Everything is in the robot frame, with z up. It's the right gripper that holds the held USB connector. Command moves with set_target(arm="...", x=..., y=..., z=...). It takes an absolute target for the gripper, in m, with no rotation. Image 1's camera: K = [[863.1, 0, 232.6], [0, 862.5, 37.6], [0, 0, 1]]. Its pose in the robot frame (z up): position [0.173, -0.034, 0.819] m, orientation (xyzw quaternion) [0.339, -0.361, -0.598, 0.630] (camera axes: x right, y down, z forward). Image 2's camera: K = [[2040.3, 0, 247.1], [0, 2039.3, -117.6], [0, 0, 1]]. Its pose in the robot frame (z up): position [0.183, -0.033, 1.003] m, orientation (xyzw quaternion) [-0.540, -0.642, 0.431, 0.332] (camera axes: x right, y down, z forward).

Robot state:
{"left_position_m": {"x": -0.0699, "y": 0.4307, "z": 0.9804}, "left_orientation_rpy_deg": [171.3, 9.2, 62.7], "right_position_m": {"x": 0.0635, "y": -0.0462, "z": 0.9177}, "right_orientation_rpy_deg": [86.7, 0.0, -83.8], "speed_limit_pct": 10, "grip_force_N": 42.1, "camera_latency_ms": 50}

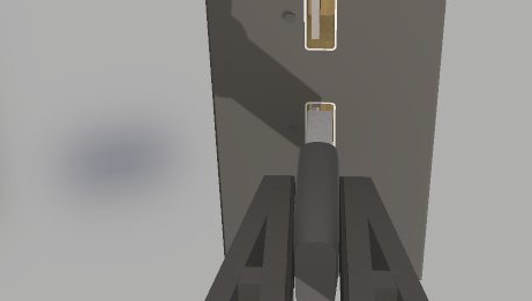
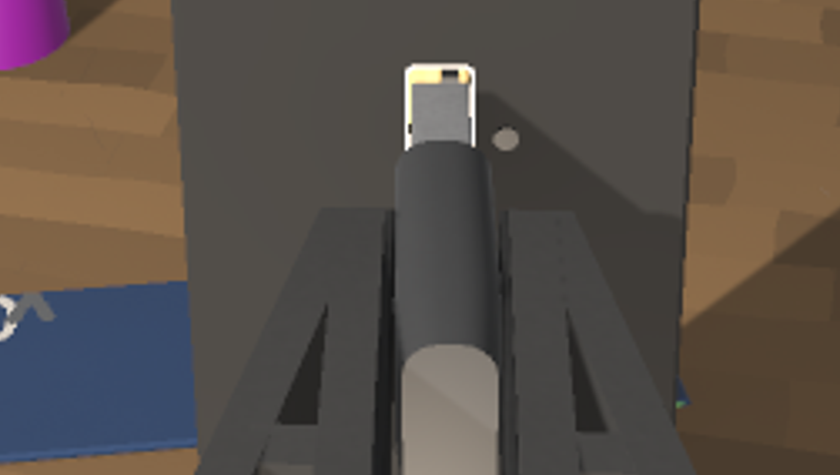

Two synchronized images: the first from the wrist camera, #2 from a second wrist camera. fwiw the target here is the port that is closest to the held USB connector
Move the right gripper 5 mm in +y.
set_target(arm="right", x=0.0635, y=-0.0412, z=0.9177)
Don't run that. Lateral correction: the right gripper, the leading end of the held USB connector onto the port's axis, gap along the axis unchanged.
set_target(arm="right", x=0.0635, y=-0.0462, z=0.9177)
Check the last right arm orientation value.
[86.7, 0.0, -83.8]
